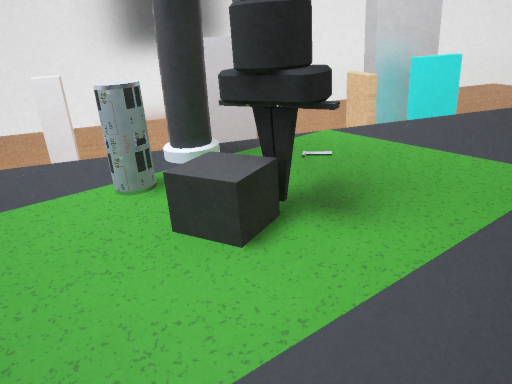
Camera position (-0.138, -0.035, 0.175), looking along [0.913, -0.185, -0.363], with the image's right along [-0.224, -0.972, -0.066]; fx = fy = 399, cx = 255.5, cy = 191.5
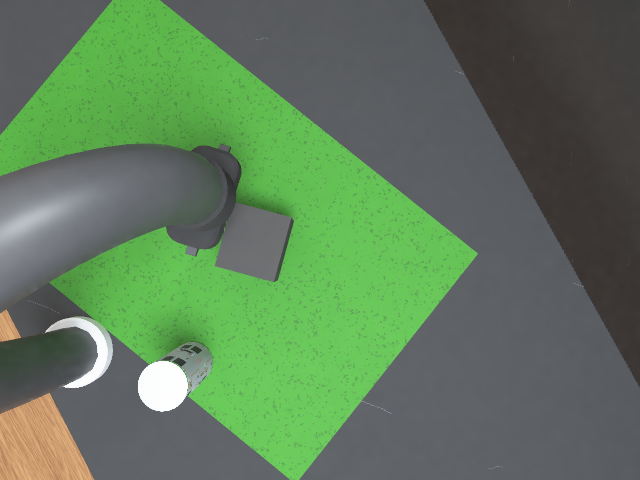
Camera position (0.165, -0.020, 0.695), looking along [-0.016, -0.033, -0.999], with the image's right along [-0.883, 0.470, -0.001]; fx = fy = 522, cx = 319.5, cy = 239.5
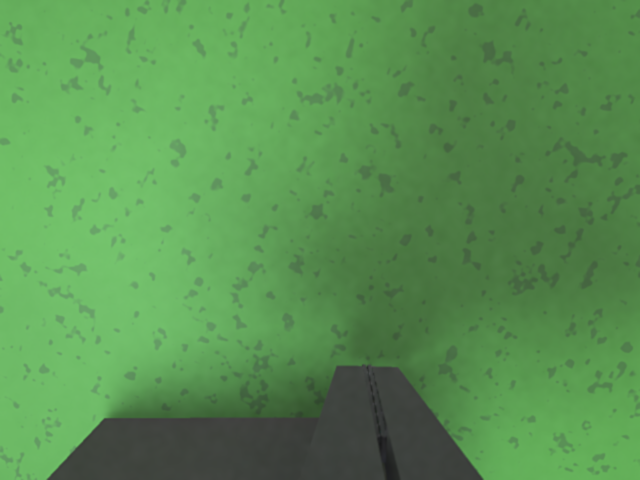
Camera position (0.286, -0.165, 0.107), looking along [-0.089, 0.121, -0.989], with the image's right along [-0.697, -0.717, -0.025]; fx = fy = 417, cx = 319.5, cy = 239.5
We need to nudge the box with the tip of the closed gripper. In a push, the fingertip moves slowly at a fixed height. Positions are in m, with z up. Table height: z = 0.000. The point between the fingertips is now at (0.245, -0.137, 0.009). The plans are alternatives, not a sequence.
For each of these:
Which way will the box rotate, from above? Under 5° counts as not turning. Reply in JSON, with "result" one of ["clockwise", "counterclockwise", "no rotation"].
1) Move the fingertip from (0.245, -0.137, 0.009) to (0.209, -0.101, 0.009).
{"result": "clockwise"}
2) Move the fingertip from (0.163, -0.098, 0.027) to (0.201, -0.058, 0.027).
{"result": "clockwise"}
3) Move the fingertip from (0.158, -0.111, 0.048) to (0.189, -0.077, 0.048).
{"result": "clockwise"}
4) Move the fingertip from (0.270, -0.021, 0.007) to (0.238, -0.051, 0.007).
{"result": "counterclockwise"}
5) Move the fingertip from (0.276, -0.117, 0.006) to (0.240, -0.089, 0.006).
{"result": "no rotation"}
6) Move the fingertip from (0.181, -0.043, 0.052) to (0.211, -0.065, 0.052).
{"result": "no rotation"}
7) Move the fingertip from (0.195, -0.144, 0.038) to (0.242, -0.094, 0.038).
{"result": "counterclockwise"}
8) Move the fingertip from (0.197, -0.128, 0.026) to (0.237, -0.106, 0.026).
{"result": "counterclockwise"}
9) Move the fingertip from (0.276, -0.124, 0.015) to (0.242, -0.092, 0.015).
{"result": "no rotation"}
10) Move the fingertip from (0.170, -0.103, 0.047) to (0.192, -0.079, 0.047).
{"result": "clockwise"}
